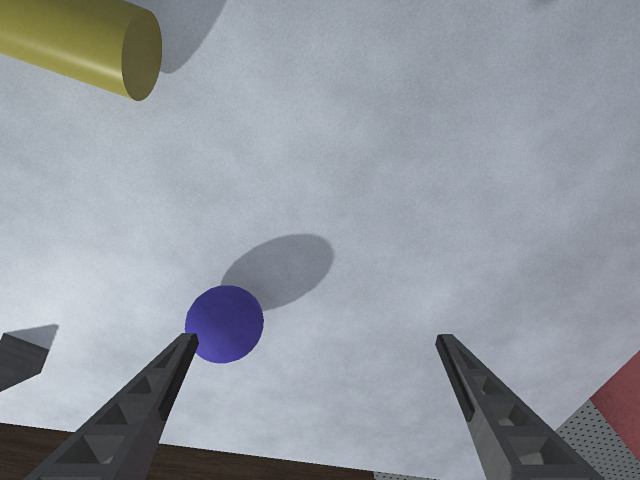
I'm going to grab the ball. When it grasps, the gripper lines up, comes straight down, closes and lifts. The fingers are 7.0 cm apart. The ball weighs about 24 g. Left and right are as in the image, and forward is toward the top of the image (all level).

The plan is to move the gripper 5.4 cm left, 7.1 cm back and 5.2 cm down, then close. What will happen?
It slips out as the fingers close.

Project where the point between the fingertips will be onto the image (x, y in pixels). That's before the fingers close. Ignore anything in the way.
(218, 361)

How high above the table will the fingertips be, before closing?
3.6 cm

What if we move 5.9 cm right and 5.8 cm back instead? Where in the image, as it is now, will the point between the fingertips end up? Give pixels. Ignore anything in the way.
(471, 447)

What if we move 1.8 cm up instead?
(317, 394)

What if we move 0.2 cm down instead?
(317, 333)

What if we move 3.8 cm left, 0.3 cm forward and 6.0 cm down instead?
(233, 233)

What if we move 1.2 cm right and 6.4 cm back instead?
(348, 456)

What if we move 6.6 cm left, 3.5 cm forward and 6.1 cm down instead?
(154, 161)

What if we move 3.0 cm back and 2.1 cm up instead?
(317, 470)

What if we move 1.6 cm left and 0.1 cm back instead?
(262, 340)
